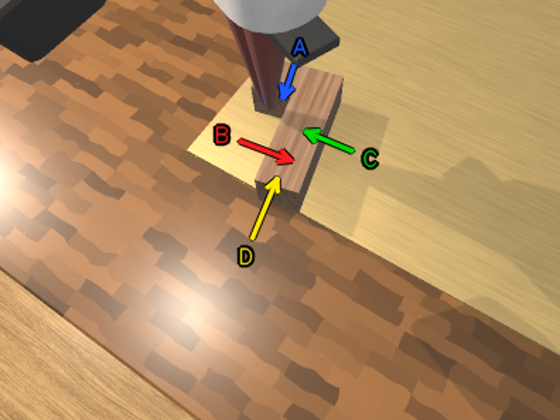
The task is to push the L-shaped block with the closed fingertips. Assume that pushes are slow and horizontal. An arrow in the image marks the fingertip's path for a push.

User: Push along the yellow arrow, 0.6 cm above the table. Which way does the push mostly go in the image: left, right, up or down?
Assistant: up

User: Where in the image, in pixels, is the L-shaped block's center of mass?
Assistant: [296, 125]

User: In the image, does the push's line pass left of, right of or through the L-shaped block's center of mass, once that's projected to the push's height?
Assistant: Through it

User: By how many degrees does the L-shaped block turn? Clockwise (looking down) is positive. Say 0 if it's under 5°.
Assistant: 0
